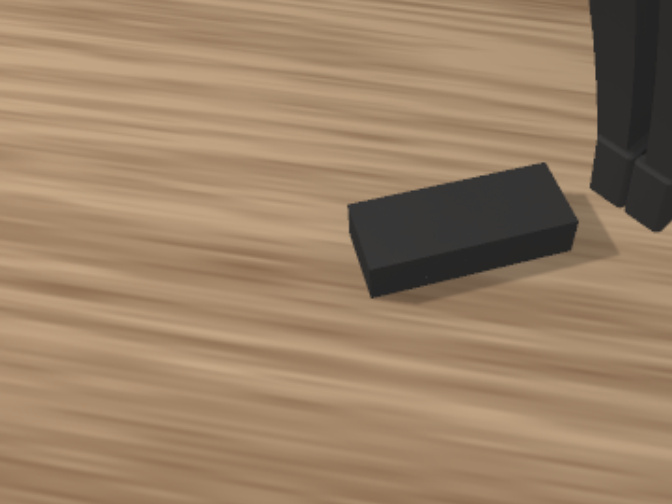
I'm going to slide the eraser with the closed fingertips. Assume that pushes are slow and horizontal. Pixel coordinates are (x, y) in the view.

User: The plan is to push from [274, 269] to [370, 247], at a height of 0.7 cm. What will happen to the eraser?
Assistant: It slides along with almost no turn.

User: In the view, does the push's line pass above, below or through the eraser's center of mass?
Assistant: Through it

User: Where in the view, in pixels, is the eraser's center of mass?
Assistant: [461, 227]

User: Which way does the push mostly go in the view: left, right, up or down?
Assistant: right
